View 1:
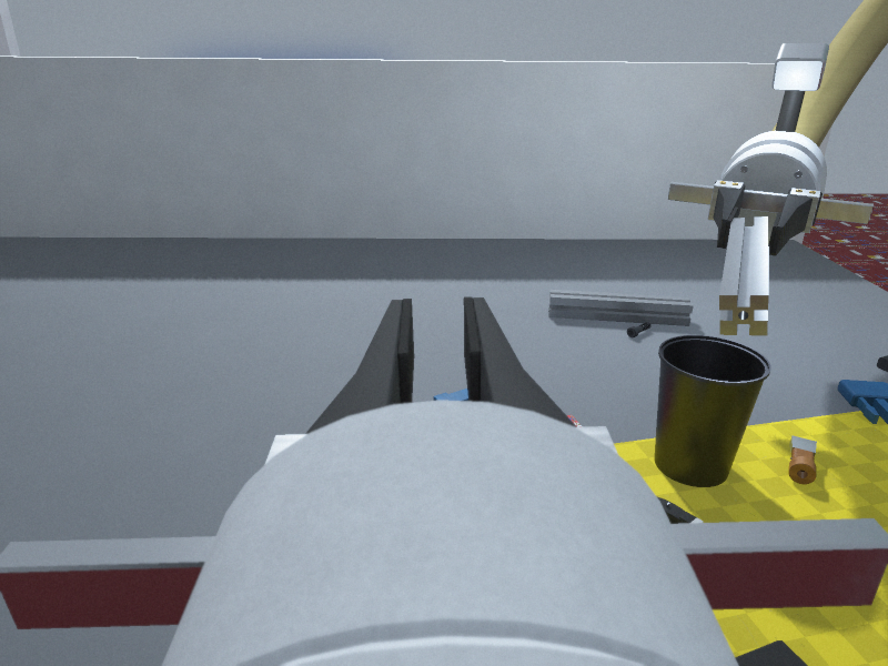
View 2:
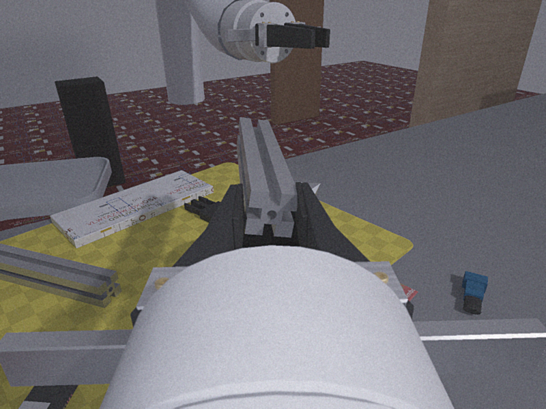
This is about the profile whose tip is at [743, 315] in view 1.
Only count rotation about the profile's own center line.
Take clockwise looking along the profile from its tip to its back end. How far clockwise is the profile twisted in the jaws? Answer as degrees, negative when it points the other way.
-10.1
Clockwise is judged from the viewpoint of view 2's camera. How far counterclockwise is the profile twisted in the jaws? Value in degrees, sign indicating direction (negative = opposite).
-10.1
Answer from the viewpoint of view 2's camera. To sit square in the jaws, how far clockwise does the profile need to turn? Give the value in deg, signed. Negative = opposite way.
-10.1
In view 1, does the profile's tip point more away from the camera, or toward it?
toward
